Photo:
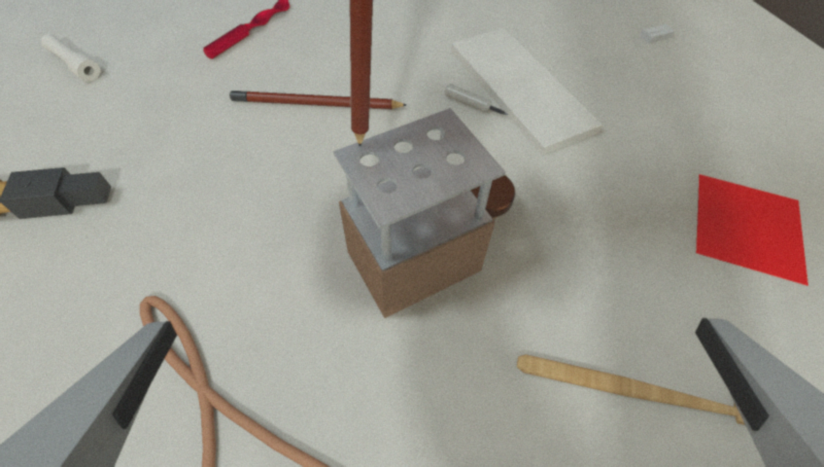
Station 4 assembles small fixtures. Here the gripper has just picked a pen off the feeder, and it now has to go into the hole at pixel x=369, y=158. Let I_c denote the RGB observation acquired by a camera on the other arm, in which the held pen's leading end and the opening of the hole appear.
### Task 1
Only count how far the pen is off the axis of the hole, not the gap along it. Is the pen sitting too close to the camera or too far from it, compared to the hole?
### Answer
Too far
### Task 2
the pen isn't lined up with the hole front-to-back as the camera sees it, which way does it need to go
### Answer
forward, toward the camera
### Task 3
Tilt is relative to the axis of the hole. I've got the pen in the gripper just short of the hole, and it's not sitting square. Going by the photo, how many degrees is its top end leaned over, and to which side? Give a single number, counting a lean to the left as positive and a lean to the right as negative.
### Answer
-5°
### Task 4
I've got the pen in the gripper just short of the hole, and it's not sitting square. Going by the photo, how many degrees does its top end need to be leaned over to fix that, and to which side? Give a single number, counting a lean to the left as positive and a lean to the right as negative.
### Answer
5°
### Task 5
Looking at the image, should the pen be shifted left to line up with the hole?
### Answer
No
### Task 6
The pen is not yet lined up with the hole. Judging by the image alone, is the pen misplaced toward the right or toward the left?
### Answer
Toward the left
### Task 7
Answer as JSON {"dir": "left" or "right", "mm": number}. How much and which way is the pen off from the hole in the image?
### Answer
{"dir": "left", "mm": 4.1}
